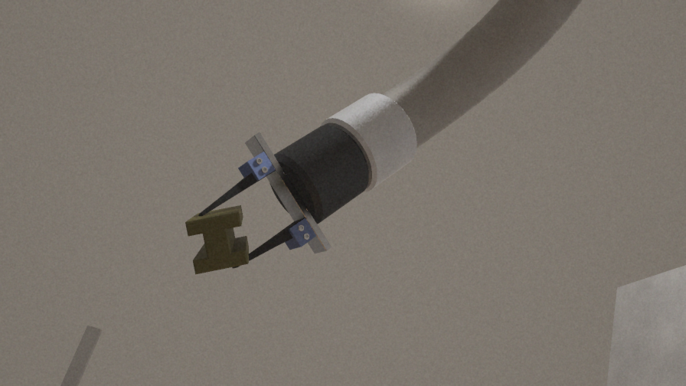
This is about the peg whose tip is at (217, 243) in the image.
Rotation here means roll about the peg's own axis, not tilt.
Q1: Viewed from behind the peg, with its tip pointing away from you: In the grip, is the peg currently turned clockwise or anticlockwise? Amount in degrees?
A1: 21° anticlockwise
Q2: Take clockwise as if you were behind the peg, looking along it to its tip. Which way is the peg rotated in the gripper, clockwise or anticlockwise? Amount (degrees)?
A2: 21° anticlockwise
